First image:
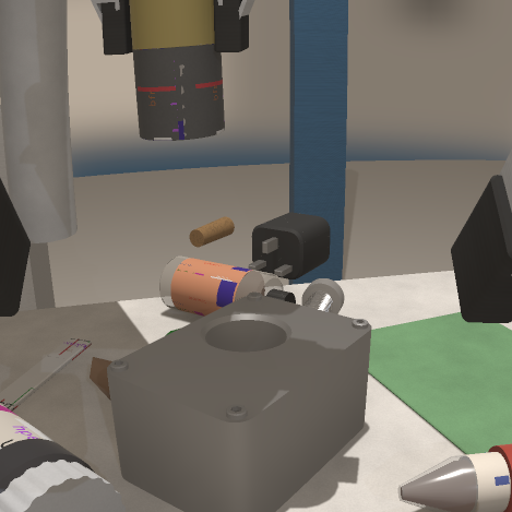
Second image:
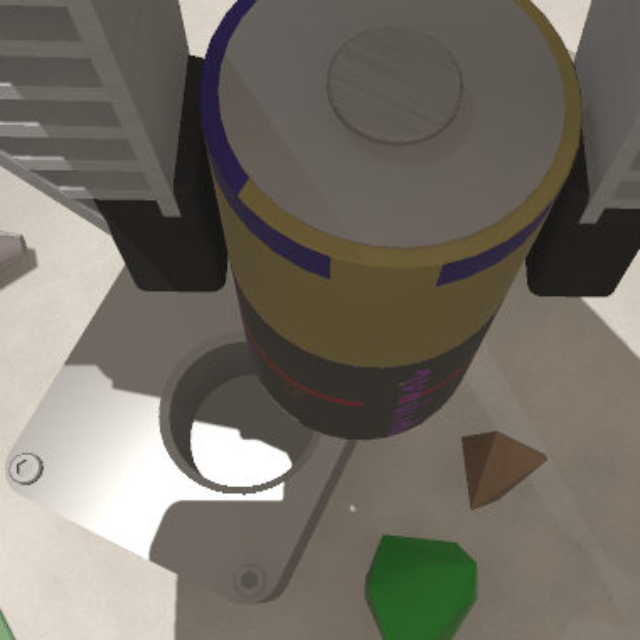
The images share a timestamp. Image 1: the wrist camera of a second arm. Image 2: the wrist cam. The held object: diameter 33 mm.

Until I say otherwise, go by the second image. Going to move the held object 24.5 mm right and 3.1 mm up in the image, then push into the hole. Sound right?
Not yet. That move goes the wrong way. Tilt the held object's back end 4° down in the image, pivoting on its tip. Shift the held object 24.5 mm left and 3.1 mm up in the image. Then guide it straight in.
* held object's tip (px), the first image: (182, 133)
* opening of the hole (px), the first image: (245, 331)
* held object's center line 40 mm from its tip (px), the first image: (175, 30)
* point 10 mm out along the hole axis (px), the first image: (245, 309)
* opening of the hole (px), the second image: (242, 410)
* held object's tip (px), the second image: (360, 329)
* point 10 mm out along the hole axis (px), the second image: (238, 401)
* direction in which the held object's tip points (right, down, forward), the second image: [-0.09, 0.38, 0.92]
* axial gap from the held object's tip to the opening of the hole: 80.4 mm
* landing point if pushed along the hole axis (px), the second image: (350, 425)
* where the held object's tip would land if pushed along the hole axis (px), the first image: (190, 324)
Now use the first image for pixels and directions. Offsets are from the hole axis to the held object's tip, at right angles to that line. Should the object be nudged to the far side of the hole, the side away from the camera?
No
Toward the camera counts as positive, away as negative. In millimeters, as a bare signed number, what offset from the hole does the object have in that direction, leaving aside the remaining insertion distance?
-9.3
